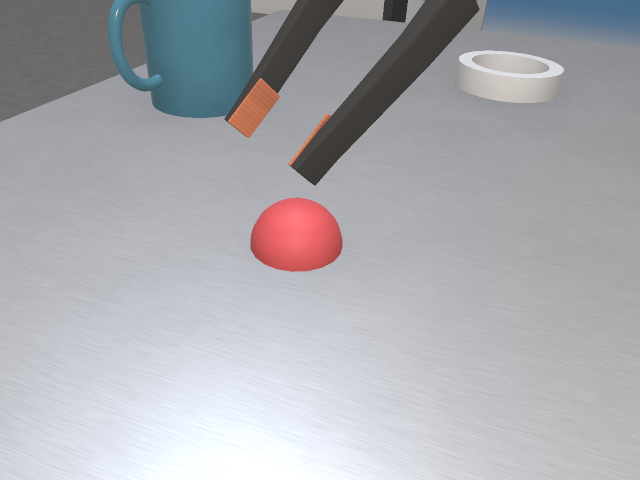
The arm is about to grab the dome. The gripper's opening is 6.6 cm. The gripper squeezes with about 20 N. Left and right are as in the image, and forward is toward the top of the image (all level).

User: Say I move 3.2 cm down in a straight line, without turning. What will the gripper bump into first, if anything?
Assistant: The dome
